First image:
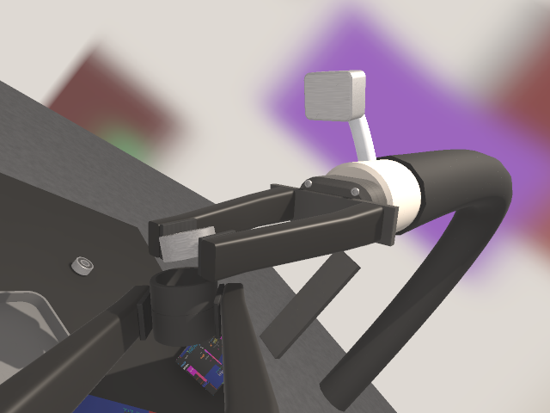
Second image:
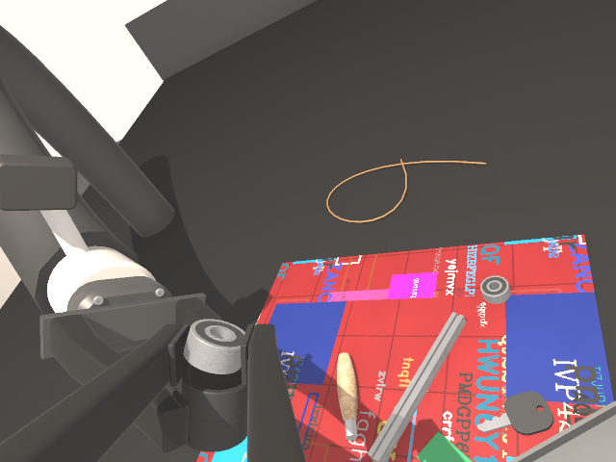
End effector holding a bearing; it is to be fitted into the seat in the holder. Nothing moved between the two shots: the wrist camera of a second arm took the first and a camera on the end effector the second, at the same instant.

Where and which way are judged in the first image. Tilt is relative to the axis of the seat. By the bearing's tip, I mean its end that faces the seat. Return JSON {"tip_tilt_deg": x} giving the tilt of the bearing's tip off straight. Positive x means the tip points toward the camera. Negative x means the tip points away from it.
{"tip_tilt_deg": 10.3}
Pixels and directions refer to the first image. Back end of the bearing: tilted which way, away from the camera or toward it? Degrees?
Away from the camera, 10.3°
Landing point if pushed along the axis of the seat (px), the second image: (211, 377)
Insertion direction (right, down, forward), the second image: [-0.10, 0.98, 0.18]
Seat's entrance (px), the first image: (184, 276)
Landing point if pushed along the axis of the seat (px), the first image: (192, 275)
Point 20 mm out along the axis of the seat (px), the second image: (221, 325)
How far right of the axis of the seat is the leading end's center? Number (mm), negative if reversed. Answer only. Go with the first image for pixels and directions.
3
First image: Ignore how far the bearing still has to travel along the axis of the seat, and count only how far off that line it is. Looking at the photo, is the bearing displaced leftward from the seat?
No
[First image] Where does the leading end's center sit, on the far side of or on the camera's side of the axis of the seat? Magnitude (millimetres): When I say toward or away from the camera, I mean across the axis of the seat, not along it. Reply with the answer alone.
0 mm
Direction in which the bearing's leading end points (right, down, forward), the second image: [-0.32, 0.93, 0.17]
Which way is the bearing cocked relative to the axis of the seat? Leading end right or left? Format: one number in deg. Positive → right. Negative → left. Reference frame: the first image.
7.8
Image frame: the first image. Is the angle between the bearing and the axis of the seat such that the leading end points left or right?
Right
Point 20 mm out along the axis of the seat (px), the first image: (181, 228)
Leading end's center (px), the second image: (213, 356)
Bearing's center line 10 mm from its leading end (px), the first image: (186, 231)
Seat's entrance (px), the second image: (218, 373)
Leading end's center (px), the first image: (191, 255)
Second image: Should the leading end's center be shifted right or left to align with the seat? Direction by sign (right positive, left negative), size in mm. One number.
2
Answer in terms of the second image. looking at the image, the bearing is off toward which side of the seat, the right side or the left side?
the left side
